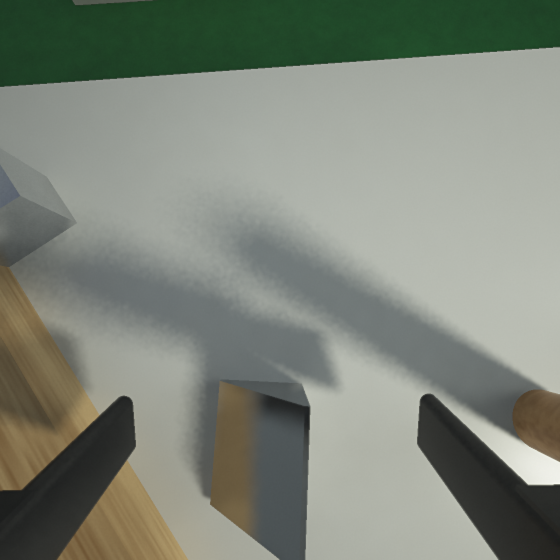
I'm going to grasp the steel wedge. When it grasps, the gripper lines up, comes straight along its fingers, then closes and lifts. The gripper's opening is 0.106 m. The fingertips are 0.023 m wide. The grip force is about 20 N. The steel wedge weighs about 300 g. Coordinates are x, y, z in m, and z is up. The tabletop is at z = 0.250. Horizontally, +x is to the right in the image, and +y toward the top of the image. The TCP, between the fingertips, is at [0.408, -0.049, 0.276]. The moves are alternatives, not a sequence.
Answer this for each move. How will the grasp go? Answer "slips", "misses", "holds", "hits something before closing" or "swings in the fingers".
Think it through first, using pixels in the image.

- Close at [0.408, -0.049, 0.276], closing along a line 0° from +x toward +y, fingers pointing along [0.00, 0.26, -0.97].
Open fingertips: [134, 424] and [418, 421]
Their height above the table: 0.026 m
Way in: clear.
The fingers overlap it by 0.011 m from their tips.
Width at the pads: 0.012 m
Once gripped, the pads press on it about 25° from head-on.
Weight: about 300 g
Center of mass: [268, 453]
That's more twist than the pads can resist.
Answer: swings in the fingers

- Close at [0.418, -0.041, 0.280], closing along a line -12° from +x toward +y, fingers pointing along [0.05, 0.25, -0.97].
Open fingertips: [164, 371] and [447, 434]
Their height above the table: 0.030 m
Way in: clear.
The fingers overlap it by 0.007 m from their tips.
Width at the pads: 0.009 m
Once gripped, the pads press on it about 30° from head-on.
Weight: about 300 g
Center of mass: [268, 453]
That's more twist than the pads can resist.
Answer: swings in the fingers
